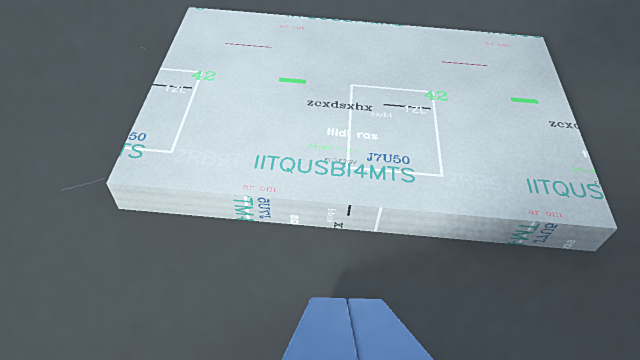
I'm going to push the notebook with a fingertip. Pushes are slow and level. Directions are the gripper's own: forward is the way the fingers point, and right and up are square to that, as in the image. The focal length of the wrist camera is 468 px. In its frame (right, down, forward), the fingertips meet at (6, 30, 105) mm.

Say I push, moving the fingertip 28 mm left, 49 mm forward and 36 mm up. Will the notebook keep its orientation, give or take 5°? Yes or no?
No
